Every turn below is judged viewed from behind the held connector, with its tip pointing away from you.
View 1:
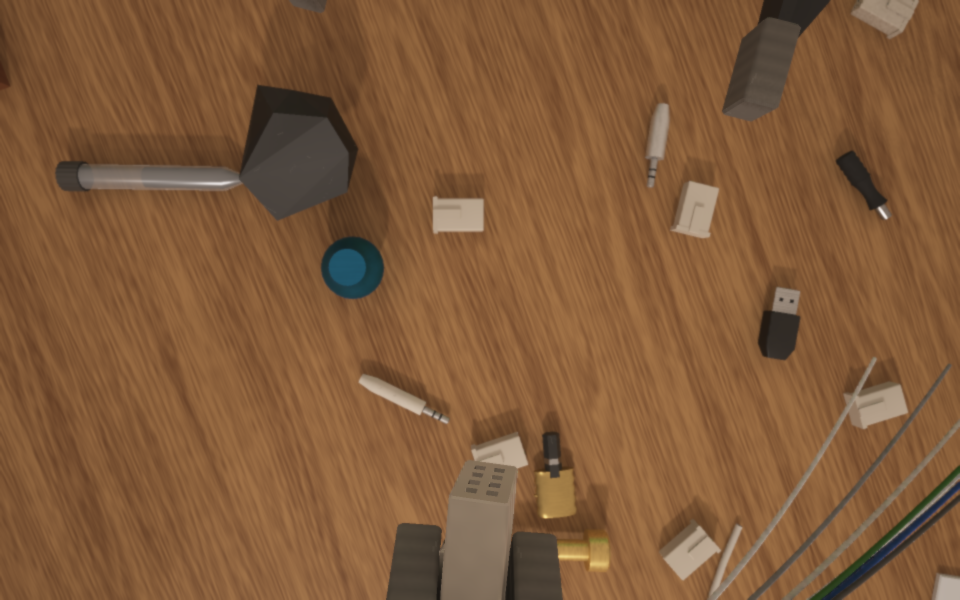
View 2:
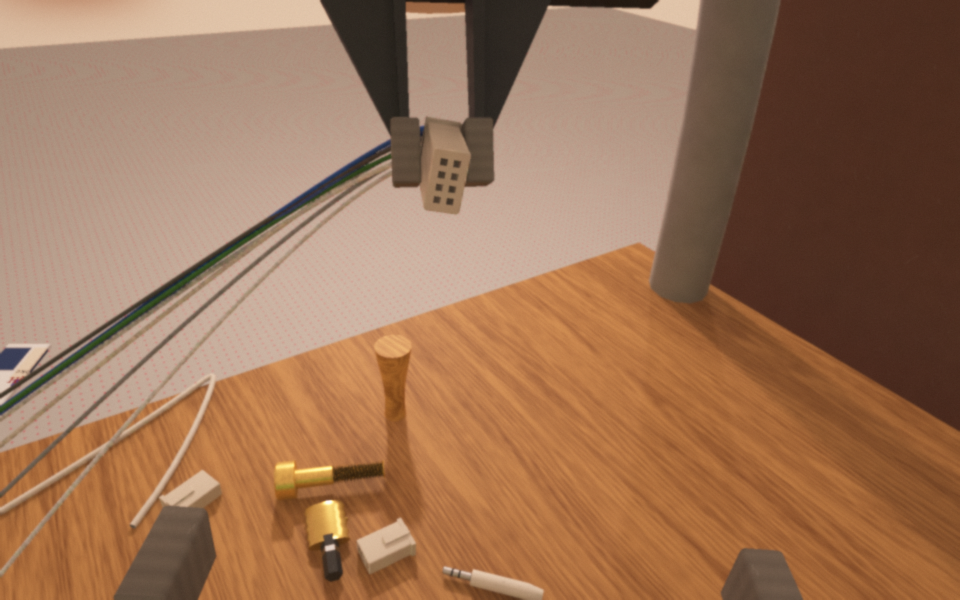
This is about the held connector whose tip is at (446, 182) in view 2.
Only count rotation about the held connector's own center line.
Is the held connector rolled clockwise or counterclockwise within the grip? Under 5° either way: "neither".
counterclockwise

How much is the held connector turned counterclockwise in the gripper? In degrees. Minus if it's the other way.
9.6
